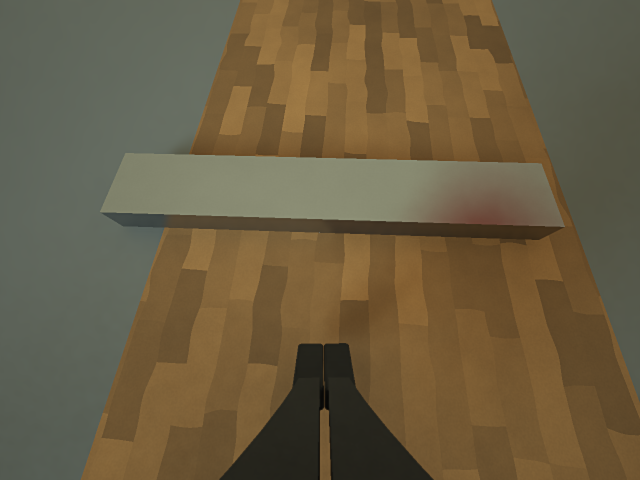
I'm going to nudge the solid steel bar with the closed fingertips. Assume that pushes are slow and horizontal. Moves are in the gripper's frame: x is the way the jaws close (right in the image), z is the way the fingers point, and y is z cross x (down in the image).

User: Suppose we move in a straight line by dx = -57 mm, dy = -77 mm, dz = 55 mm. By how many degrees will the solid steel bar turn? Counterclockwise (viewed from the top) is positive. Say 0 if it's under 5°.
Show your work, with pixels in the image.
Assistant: The push goes from [323, 352] to [216, 166].
In the image, it goes mostly up.
The center of mass is at [327, 195].
The push's line passes left of the center of mass.
Pushing up, left of the center of mass, turns it clockwise.
Answer: -18
